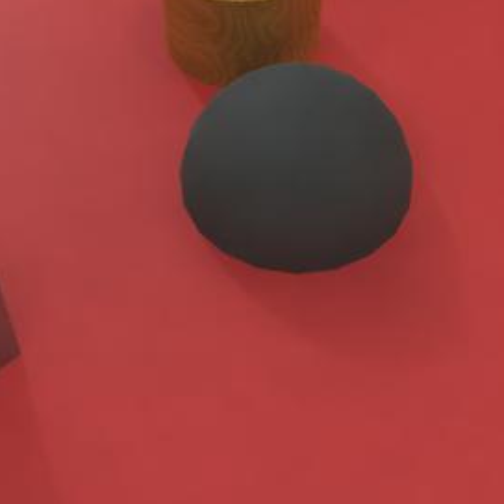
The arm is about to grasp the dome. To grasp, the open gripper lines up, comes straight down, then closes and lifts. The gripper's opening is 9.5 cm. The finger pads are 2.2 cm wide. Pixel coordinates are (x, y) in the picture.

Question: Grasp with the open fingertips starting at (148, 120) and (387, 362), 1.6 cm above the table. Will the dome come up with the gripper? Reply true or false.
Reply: false
